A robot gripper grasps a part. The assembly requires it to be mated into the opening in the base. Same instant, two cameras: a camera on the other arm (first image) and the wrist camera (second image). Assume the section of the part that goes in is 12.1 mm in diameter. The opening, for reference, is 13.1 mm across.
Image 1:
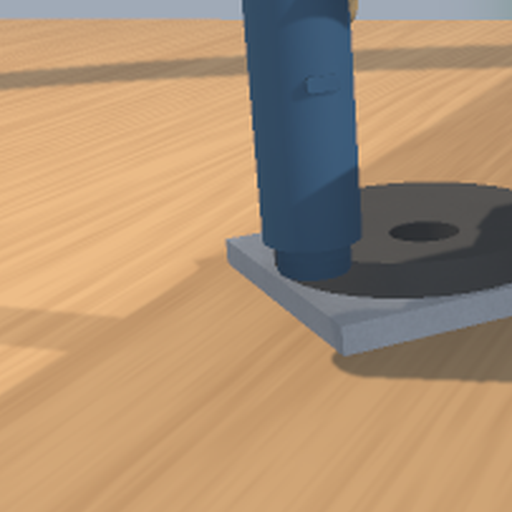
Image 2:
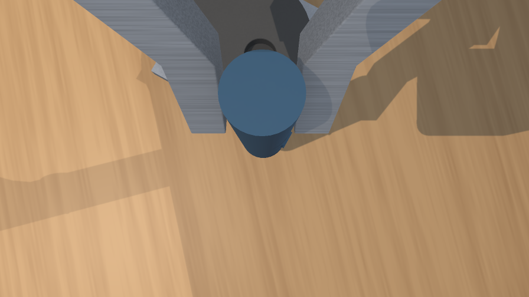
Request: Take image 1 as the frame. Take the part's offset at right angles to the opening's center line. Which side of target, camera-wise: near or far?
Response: Near.
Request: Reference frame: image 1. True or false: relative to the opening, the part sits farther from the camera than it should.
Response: False
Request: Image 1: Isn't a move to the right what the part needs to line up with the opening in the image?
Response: Yes
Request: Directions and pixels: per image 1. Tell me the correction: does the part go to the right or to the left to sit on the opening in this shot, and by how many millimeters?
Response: To the right, 19.3 millimeters
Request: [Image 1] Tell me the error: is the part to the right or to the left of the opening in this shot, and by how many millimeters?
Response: To the left, 19.3 millimeters
